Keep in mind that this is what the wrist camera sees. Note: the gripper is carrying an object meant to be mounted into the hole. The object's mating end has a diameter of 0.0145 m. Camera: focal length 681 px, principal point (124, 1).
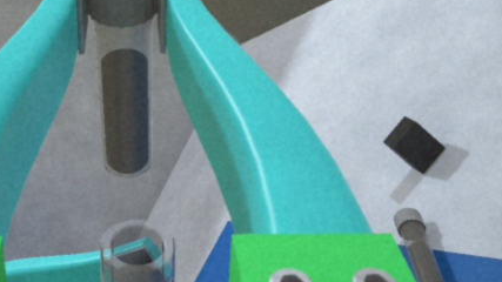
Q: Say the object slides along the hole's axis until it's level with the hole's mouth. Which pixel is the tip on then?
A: (128, 244)

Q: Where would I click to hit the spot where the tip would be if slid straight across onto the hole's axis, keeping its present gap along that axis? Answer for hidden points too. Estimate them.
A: (137, 161)

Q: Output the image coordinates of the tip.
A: (127, 161)

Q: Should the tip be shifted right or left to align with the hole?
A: right

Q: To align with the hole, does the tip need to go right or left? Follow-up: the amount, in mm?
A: 3 mm right

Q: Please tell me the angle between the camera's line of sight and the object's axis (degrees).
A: 43.9

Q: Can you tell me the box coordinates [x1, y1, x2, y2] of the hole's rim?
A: [110, 225, 164, 263]

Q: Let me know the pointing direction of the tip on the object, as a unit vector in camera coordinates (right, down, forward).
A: [0.03, 0.84, 0.54]

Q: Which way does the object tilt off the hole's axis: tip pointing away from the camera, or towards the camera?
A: away

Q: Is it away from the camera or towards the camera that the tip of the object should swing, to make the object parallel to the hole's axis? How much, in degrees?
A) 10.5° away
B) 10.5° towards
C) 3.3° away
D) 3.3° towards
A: B

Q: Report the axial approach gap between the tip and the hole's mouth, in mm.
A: 30

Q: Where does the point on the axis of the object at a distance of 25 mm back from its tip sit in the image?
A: (125, 95)

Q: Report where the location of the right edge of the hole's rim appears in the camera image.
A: (164, 244)

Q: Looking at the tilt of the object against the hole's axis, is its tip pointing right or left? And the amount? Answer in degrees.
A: 0.8° right

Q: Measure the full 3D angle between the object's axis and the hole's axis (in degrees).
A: 10.5
